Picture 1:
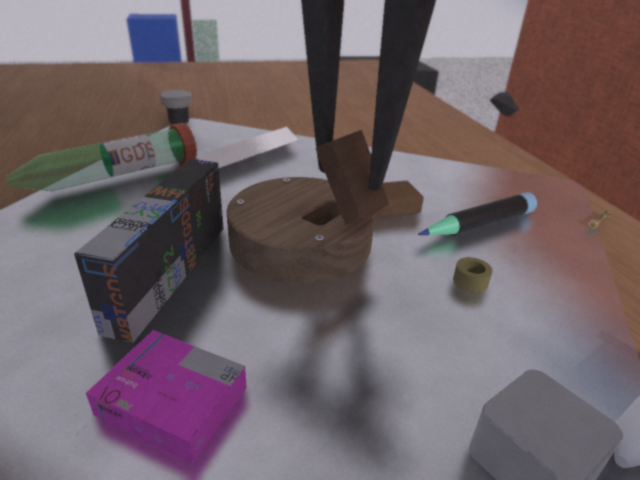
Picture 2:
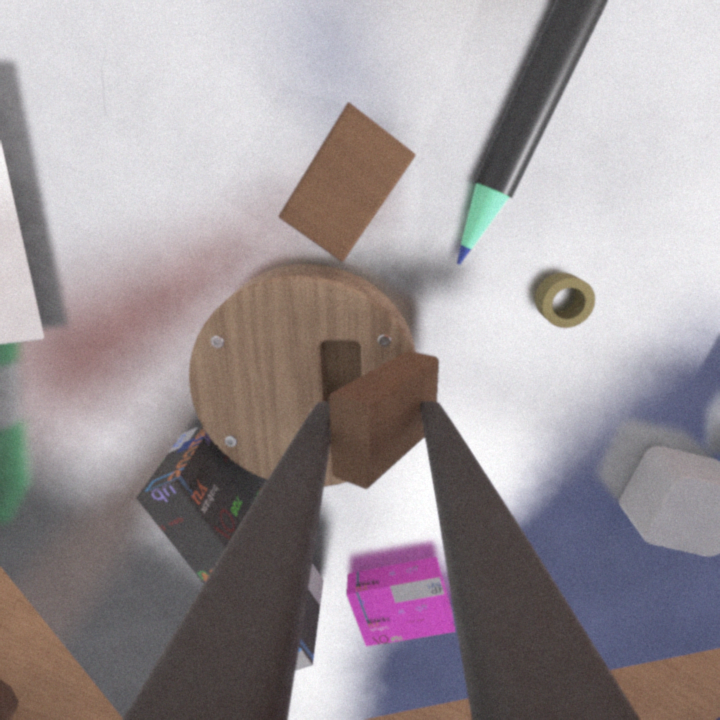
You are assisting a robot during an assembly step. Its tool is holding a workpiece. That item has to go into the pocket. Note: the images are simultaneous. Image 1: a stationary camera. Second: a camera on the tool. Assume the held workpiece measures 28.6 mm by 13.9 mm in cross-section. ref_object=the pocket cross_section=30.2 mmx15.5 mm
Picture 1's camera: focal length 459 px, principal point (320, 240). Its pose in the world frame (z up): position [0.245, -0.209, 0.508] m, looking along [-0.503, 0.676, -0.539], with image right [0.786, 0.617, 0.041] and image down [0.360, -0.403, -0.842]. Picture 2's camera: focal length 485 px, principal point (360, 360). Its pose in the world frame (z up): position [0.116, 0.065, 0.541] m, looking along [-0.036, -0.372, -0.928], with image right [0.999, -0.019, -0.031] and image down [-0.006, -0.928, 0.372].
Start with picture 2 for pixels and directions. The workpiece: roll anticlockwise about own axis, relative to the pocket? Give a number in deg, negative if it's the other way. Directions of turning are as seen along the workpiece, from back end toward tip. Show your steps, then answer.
Across its tip, its midline runs from (419, 424) to (422, 354)
Matched to the pocket, that would run from (419, 424) to (422, 354)
So it's rolled about 0°
=> 0
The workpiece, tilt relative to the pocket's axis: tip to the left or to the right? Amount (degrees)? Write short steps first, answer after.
Tip at (420, 390)
30 mm back along its center line: (376, 422)
If it were straight, that would be at (429, 432)
The difference has a component of 52.1 px to the left
At about 3.23 px/mm, that's 52.1 / 3.23 = 16.1 mm
Its back end leans asin(16.1 / 30) = 32° that way, so its tip points to the right
=> 32° right
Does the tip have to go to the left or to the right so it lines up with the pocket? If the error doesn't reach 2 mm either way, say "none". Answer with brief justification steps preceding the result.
Tip at (420, 390), pocket at (341, 379)
Gap along the axis ≈ 9.7 mm
Pushed straight in, it lands at (418, 379)
Its miss has a component of 77.2 px to the right
Scale that way ≈ 2.62 px/mm
Offset = 77.2 / 2.62 = 29.5 mm
=> left
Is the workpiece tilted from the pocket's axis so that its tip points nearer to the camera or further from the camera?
further
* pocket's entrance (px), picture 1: (325, 211)
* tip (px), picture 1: (367, 214)
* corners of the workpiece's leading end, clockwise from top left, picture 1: (345, 225), (372, 208), (389, 203), (362, 220)
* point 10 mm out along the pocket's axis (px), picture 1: (326, 197)
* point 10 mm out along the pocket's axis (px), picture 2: (339, 390)
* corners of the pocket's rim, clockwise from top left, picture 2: (319, 342), (360, 341), (362, 413), (322, 414)
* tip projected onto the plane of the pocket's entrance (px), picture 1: (366, 228)
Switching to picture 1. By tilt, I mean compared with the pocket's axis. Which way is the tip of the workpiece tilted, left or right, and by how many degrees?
Right, 26 degrees
